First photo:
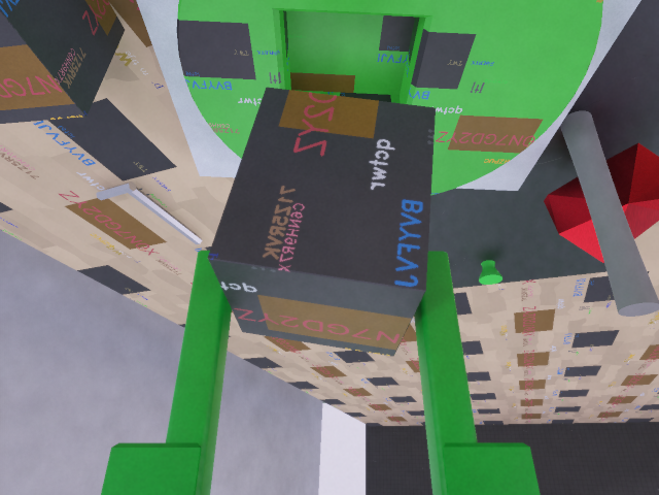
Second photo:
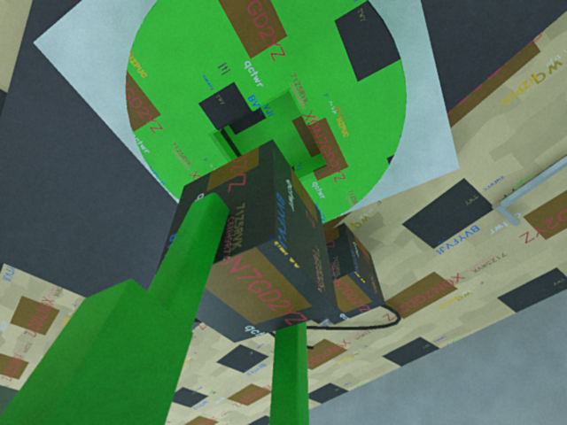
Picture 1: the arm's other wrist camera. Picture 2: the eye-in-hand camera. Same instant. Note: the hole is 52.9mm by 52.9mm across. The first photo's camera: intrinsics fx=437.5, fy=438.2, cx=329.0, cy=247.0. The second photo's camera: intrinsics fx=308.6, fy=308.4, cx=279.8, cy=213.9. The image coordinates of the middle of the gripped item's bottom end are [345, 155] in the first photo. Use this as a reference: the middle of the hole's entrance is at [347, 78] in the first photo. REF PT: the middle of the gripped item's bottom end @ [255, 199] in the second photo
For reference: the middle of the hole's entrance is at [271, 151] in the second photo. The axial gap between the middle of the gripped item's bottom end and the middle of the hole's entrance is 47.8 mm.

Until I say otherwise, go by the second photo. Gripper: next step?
Tilt the gripped item's rear end 4 degrees to the left and 6 degrees toward the viewer, pivoting on its leading end. Shift the gripped item 5.6 mm to the right and 4.6 mm toward the viewer. Then guide it straight in.
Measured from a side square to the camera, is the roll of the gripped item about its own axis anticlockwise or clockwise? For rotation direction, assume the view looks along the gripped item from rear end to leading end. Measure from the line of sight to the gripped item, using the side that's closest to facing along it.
Anticlockwise
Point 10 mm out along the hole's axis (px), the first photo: [347, 95]
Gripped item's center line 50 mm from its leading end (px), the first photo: [321, 286]
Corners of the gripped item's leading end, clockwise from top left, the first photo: [266, 86], [435, 107], [406, 208], [280, 190]
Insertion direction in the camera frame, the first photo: [0.04, -0.86, 0.50]
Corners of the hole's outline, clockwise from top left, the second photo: [212, 135], [289, 92], [327, 167], [257, 198]
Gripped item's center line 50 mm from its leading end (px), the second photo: [251, 281]
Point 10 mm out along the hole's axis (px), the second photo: [270, 158]
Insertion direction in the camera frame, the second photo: [0.02, -0.60, 0.80]
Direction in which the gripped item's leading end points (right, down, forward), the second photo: [-0.03, -0.68, 0.73]
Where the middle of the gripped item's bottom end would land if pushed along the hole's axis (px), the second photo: [261, 156]
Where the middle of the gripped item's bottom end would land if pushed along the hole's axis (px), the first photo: [348, 63]
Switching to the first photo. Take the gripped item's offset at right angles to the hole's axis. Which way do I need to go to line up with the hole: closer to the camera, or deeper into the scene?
Deeper into the scene.
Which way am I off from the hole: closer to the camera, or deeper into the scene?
Closer to the camera.
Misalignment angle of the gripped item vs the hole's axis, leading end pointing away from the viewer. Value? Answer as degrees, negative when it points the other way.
0
